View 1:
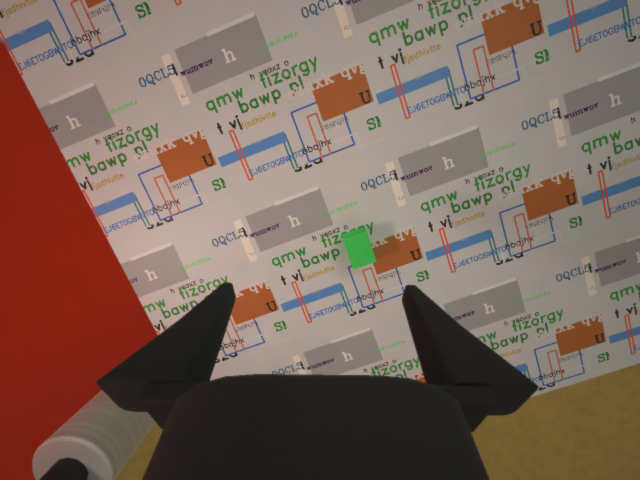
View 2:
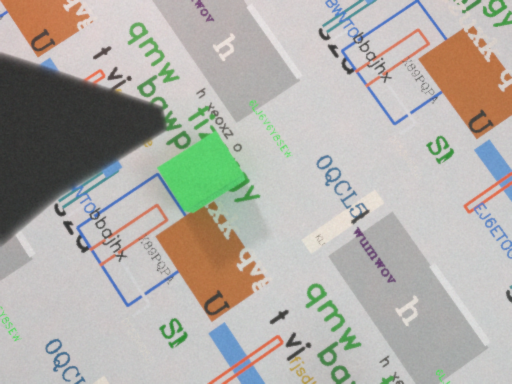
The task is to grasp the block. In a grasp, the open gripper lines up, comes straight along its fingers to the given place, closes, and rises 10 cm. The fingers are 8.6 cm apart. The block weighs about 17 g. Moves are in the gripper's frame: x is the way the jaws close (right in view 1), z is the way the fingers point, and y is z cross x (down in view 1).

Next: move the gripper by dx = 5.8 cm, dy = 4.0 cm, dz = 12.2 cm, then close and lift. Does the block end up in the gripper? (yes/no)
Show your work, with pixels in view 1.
Open fingertips: (335, 228) and (422, 229)
Their height above the table: 0.9 cm
Way in: clear.
The fingers overlap it by 2.2 cm from their tips.
Width at the pads: 2.3 cm
Once gripped, the pads press on it about 5° from head-on.
Weight: about 17 g
Center of mass: (357, 247)
The pads can hold that.
Answer: yes

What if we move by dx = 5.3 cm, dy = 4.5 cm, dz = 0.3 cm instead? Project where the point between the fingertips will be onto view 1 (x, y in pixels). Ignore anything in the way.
(404, 340)

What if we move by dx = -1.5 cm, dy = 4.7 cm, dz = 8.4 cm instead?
(302, 258)
